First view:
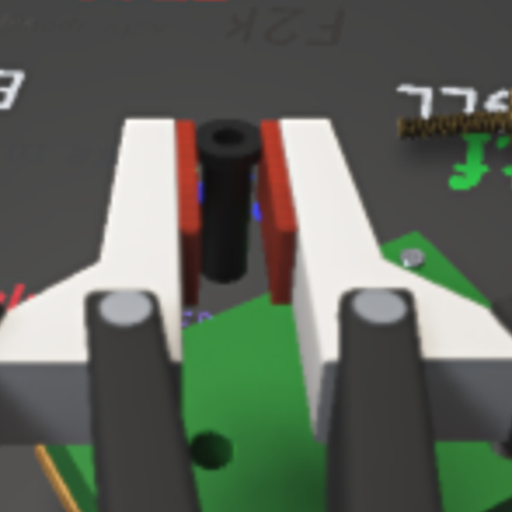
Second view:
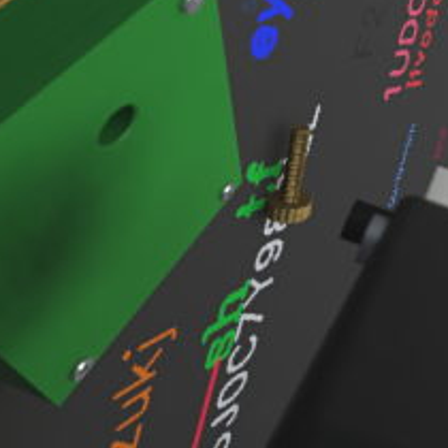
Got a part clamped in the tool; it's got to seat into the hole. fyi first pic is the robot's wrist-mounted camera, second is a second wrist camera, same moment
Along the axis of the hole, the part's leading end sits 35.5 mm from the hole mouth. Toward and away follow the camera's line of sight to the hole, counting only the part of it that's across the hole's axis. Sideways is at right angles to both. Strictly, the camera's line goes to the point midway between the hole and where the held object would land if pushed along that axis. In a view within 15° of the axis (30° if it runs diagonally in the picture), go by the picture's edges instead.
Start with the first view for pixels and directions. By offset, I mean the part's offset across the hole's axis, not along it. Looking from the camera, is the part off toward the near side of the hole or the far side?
Far side
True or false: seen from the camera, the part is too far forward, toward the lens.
False
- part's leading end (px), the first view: [223, 268]
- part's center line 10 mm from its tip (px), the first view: [225, 202]
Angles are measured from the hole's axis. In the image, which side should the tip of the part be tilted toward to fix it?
Left
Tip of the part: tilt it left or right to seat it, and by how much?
Left by 1.7°
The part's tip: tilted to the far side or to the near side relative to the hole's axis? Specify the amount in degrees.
7.6° to the near side
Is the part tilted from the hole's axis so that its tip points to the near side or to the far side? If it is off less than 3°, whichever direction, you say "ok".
near side
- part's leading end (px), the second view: [348, 218]
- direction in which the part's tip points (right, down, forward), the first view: [0.00, 0.80, 0.60]
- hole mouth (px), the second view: [118, 126]
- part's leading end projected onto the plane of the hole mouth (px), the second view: [132, 118]
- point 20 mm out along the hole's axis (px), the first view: [218, 362]
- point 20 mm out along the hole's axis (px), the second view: [243, 184]
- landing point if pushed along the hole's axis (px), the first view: [209, 434]
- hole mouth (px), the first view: [211, 449]
